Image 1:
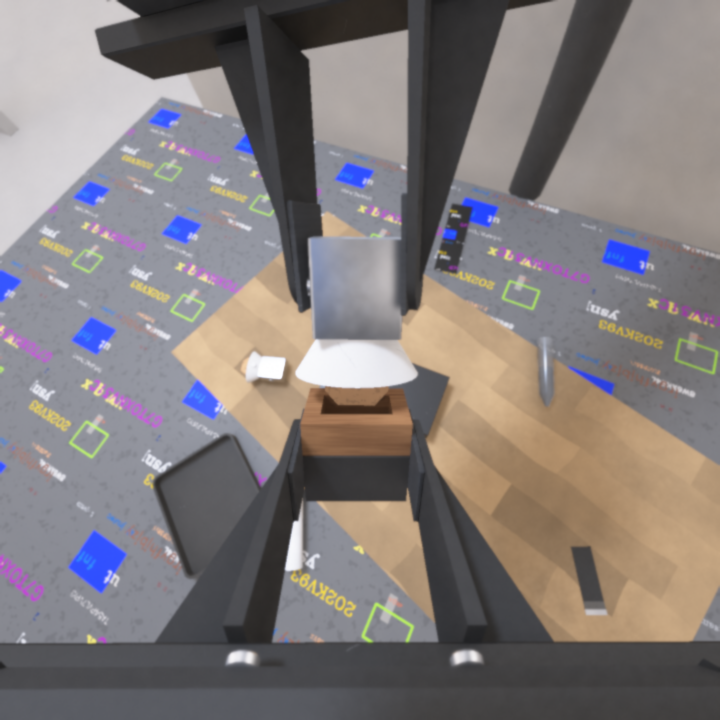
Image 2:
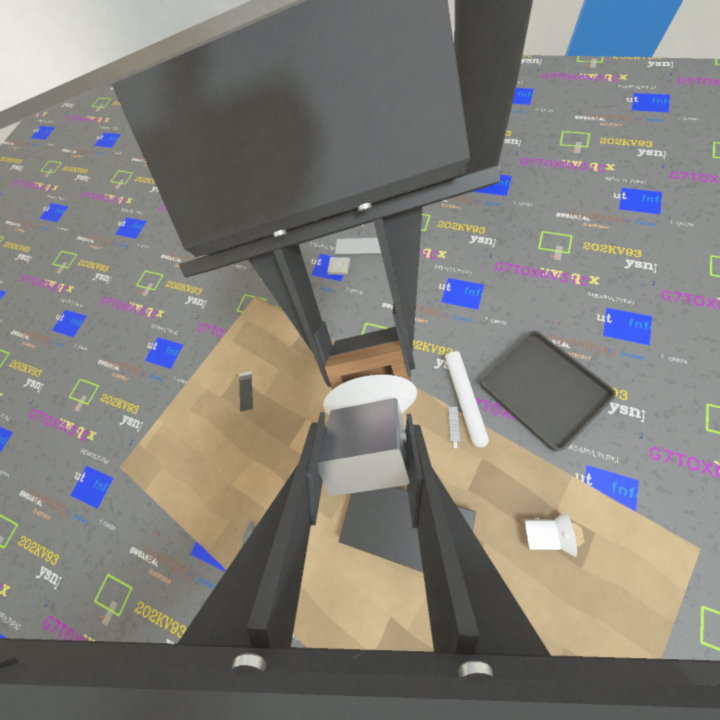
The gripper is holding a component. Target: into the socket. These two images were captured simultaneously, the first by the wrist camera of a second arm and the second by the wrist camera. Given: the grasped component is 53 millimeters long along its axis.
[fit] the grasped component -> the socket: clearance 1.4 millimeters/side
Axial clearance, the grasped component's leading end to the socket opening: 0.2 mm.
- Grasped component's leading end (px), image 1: [356, 400]
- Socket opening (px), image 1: [356, 404]
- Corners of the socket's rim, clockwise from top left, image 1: [324, 395], [389, 395], [392, 414], [320, 414]
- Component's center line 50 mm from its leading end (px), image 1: [357, 248]
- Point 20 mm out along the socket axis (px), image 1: [356, 349]
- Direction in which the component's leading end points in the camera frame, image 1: [-0.01, 0.92, 0.38]
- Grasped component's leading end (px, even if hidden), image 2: [370, 386]
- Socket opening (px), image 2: [369, 382]
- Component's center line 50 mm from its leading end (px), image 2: [363, 467]
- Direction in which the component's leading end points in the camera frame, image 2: [0.07, -0.44, 0.90]
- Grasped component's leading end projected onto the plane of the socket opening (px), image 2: [370, 386]
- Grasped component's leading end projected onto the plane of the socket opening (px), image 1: [356, 401]
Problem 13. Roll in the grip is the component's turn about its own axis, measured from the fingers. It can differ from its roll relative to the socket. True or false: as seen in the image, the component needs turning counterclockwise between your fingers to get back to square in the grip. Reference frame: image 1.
False
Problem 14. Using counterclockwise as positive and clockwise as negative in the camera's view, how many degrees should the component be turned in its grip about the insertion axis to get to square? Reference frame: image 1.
-16°
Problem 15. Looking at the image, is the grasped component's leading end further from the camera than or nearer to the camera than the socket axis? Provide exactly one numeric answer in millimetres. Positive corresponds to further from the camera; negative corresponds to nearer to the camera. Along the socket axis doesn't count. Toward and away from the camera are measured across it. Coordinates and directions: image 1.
+2
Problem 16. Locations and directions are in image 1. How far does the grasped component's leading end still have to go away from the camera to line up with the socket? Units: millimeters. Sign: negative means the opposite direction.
-2
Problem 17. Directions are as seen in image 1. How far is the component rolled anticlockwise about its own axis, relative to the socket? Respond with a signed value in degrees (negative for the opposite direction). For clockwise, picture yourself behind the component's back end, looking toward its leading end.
0
